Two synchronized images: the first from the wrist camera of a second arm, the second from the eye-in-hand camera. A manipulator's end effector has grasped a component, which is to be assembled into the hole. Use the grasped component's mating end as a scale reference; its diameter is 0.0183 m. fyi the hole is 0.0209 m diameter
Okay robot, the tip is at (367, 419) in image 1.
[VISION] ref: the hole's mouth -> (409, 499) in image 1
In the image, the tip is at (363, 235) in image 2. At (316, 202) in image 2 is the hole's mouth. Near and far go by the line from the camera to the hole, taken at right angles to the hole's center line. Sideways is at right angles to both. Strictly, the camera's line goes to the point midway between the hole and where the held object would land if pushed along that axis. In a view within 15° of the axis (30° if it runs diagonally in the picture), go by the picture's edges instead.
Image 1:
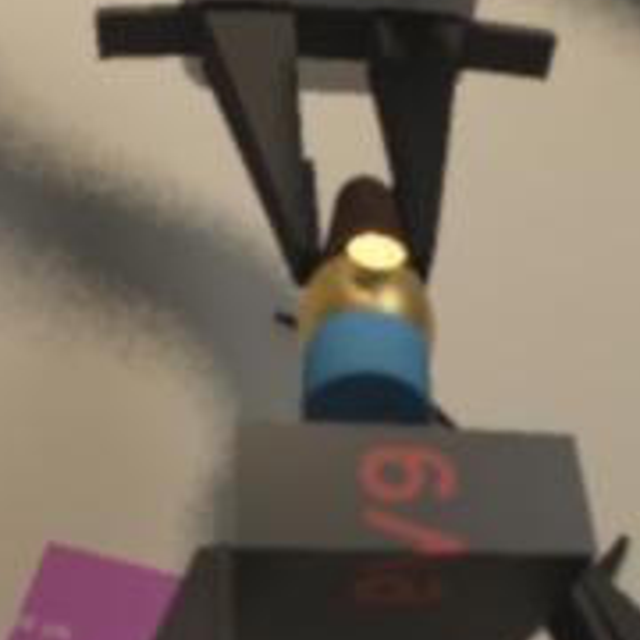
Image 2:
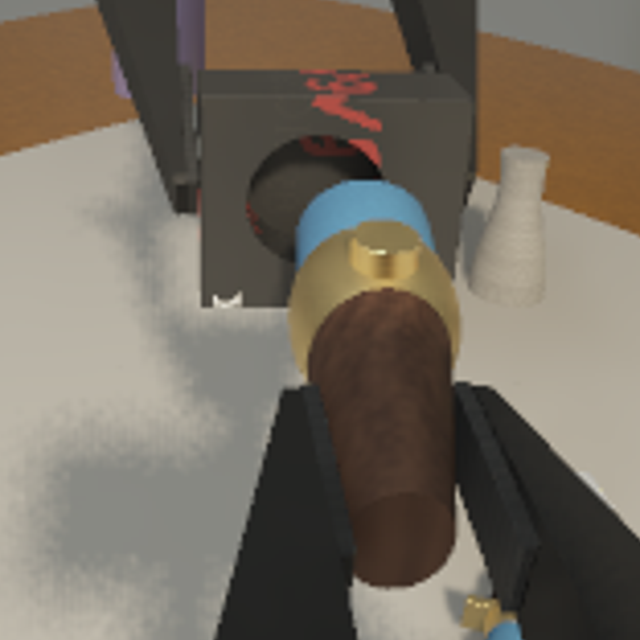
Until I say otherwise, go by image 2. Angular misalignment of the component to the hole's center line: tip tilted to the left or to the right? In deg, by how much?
right, 8 degrees

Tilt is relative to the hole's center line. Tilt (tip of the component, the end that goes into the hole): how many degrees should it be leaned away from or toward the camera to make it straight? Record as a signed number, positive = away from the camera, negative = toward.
5°

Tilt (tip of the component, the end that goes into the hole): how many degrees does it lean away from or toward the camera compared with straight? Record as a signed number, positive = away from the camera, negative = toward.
-5°
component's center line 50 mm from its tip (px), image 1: (364, 222)
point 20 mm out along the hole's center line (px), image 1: (395, 379)
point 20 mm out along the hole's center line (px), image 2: (337, 259)
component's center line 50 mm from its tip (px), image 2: (394, 504)
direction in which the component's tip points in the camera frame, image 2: [0.07, -0.66, 0.75]
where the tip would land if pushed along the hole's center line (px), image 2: (348, 201)
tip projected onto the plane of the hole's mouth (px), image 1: (373, 498)
